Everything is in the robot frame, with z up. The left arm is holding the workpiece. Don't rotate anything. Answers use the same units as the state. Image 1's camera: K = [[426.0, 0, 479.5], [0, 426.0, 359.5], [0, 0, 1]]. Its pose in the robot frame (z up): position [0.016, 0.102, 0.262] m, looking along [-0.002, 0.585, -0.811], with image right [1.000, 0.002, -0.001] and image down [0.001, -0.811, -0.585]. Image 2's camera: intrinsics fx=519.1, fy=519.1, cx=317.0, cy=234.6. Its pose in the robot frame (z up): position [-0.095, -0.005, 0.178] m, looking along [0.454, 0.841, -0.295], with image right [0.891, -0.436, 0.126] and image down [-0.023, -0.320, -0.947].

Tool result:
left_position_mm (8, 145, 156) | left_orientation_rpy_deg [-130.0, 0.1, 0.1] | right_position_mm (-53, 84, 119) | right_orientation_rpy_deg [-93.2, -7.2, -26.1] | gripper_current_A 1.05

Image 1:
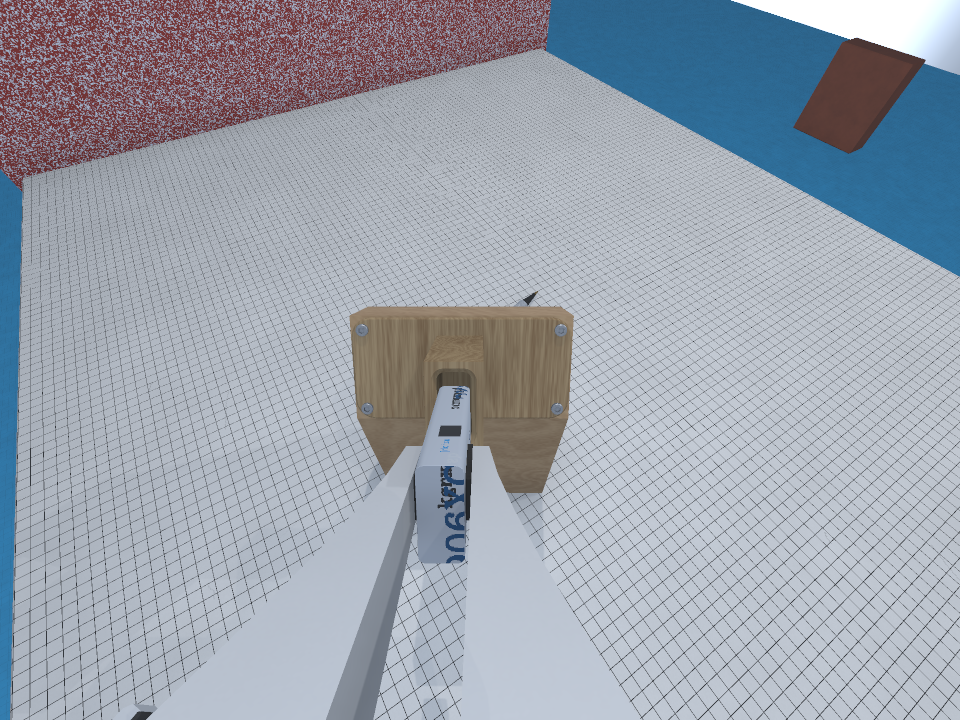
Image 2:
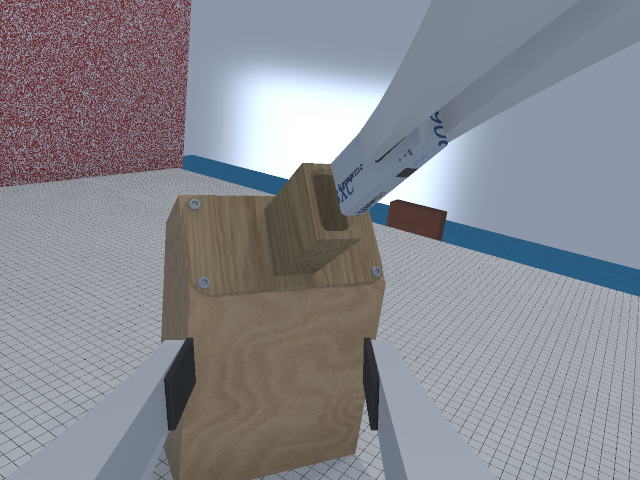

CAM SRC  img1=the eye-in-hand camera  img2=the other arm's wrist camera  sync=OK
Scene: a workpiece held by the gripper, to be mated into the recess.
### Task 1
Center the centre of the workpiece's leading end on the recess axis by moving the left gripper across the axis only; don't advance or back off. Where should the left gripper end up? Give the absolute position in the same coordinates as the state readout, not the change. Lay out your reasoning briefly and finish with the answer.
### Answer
Now at (8, 145, 156)
Move by (-1, 0, 0)
x: 8 - 1 = 7
y: 145 + 0 = 145
z: 156 + 0 = 156
Answer: (7, 145, 156)
